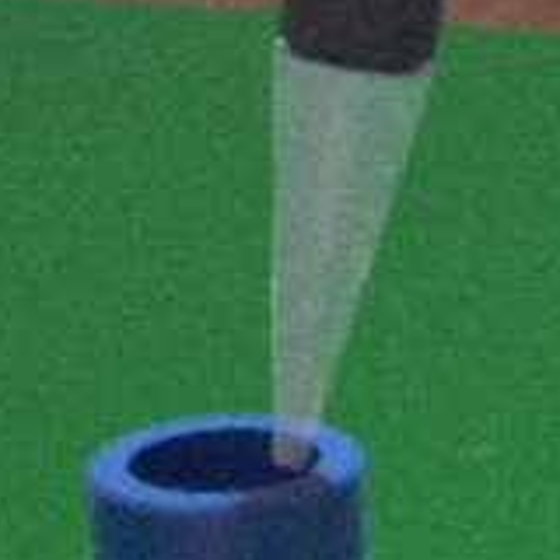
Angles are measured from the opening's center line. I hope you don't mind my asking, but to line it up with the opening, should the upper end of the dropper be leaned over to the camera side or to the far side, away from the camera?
Camera side
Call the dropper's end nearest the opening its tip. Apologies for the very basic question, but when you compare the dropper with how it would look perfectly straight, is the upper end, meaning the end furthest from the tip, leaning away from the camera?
Yes
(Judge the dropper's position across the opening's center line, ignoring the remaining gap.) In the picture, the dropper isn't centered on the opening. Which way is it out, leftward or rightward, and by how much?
Rightward, 4.2 mm
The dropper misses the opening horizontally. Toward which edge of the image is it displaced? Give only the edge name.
right
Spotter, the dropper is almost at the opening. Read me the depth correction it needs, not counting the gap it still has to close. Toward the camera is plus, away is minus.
-2.4 mm
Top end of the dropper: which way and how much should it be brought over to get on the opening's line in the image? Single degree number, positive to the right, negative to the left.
-12°
